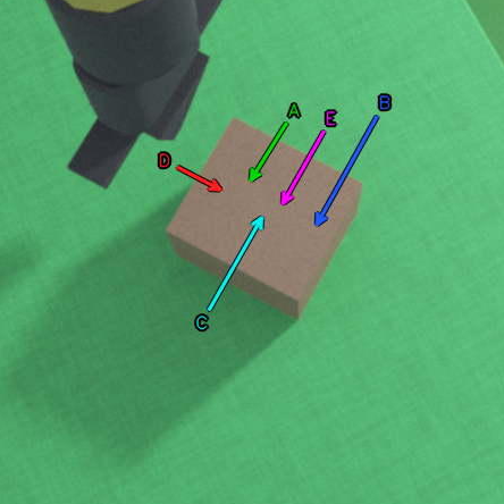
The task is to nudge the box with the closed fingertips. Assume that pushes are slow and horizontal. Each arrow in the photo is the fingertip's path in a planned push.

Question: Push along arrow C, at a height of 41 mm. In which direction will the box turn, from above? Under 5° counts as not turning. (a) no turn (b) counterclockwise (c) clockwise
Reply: a
